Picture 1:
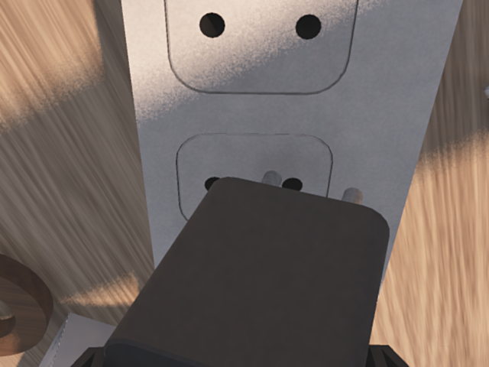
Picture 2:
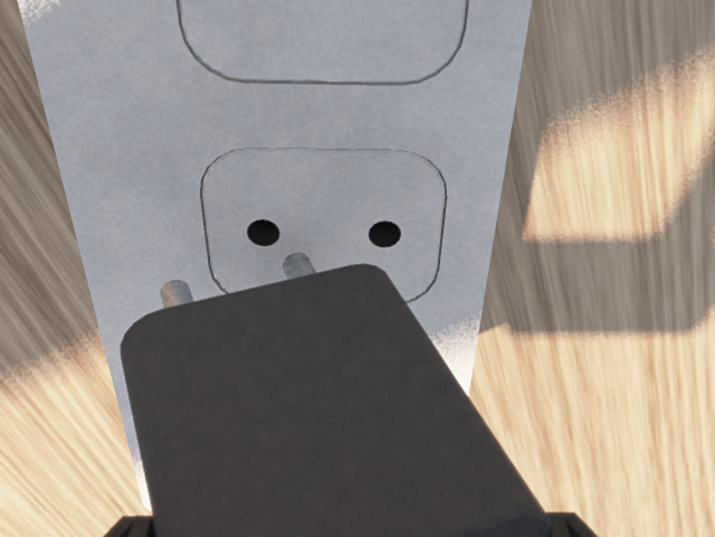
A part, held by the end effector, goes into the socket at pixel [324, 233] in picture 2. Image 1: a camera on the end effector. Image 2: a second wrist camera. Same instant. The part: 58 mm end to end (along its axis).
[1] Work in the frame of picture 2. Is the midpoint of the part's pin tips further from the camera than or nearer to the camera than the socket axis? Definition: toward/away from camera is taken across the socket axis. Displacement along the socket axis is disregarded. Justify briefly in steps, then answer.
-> Picture 2: tip at [235, 275], socket at [324, 233]
Picture 1: tip at [312, 185], socket at [253, 185]
Let g be the gap along the axis, d the offset away from picture 2's camera, and s the offset to the right in picture 2
s ≈ -12.9 mm
In picture 2 it looks 6.9 mm out along the axis: 0.58 g + 0.81 d + 0.08 s = 6.9
In picture 1 it looks 0.5 mm out along the axis: 0.62 g - 0.77 d - 0.15 s = 0.5
Solving: g = 5.2 mm, d = 6.1 mm
=> further
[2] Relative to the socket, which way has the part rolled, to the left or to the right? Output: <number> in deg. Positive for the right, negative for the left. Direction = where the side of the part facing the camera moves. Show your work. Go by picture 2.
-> Across its tip, its midline runs from [160, 292] to [307, 259]
Matched to the socket, that would run from [160, 291] to [307, 260]
So it's rolled about 1° to the left
=> -1
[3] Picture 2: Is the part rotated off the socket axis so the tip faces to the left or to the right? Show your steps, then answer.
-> Tip at [235, 275]
30 mm back along its center line: [294, 414]
If it were straight, that would be at [208, 426]
The difference has a component of 84.1 px to the right
At about 8.09 px/mm, that's 84.1 / 8.09 = 10.4 mm
Its rear end leans asin(10.4 / 30) = 20° that way, so its tip points to the left
=> left
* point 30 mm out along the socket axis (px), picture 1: [257, 278]
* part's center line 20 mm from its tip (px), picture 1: [289, 241]
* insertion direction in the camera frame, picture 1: [-0.01, -0.61, 0.79]
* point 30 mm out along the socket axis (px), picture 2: [318, 371]
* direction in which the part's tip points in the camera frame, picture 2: [-0.36, -0.58, 0.73]
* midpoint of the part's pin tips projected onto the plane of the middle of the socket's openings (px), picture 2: [239, 255]
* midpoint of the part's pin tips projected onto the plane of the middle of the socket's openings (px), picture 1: [310, 171]
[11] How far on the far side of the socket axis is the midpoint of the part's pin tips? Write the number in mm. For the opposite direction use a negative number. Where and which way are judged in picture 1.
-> -2.1
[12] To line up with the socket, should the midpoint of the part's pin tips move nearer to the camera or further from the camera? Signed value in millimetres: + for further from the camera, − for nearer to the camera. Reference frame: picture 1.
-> 2.1
